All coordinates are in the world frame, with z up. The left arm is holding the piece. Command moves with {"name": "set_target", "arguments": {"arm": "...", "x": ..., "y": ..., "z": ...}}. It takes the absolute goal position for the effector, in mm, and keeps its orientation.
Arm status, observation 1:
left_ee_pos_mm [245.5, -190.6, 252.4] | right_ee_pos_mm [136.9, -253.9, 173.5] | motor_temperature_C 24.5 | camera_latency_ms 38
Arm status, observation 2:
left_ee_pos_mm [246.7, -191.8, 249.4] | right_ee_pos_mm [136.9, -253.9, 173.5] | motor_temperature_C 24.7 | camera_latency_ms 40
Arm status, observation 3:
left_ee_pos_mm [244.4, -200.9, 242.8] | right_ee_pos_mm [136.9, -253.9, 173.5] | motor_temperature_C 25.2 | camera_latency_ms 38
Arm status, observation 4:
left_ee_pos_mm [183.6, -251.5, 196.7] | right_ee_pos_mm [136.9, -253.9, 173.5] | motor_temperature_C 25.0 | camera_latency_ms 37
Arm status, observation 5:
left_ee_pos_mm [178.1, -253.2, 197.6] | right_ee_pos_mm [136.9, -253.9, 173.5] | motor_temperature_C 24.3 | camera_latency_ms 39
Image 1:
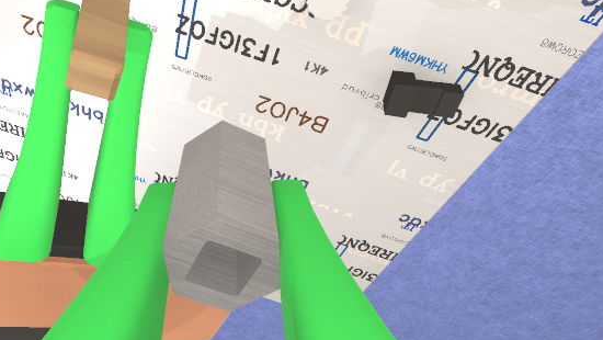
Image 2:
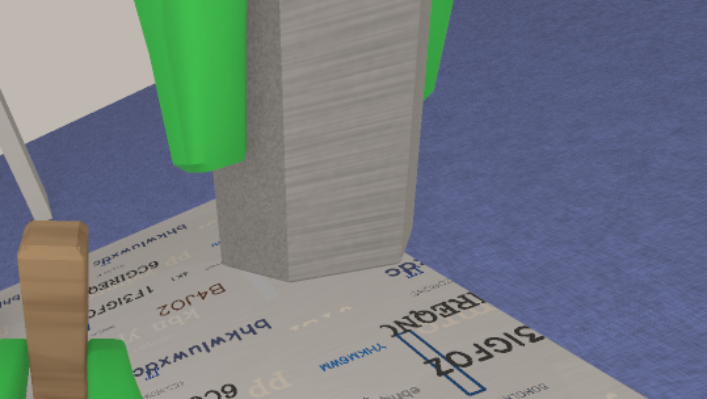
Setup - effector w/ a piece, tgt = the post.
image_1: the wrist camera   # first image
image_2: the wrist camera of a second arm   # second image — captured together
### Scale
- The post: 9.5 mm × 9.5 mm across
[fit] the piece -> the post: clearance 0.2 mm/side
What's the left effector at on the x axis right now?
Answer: 178.1
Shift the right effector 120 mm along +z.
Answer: {"name": "set_target", "arguments": {"arm": "right", "x": 136.9, "y": -253.9, "z": 293.5}}
